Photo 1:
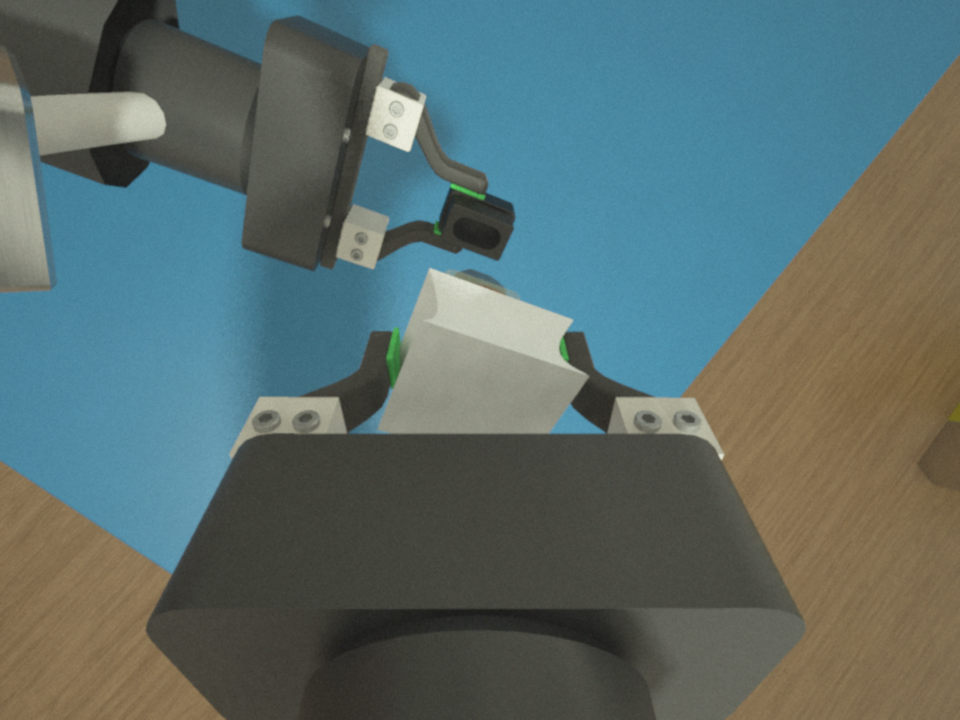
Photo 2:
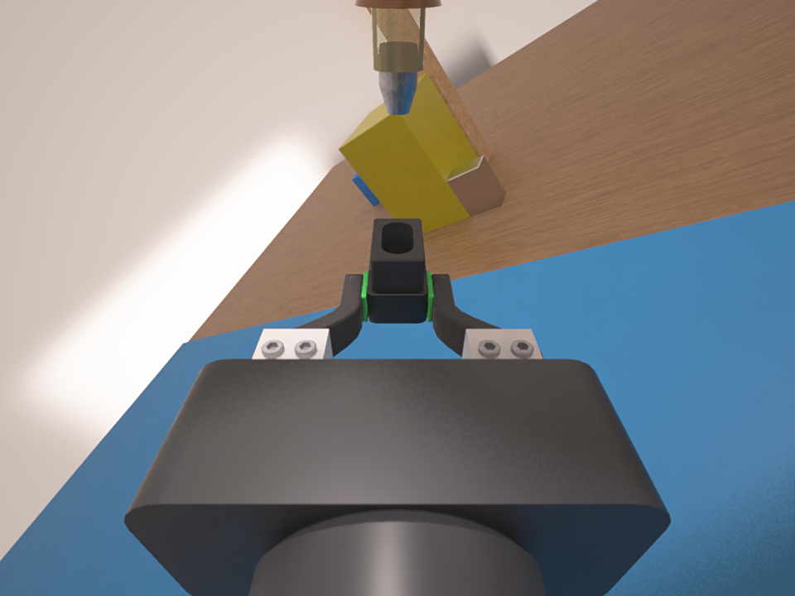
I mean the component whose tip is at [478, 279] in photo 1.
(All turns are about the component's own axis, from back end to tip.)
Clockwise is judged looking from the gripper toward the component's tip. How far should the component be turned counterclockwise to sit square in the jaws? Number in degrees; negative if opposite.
+22
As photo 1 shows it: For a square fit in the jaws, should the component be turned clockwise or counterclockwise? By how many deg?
Counterclockwise, 22 degrees
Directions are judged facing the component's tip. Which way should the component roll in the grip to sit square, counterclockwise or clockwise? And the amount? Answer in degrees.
Clockwise, 22 degrees
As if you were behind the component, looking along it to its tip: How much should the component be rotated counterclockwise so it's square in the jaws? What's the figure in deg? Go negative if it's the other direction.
+22
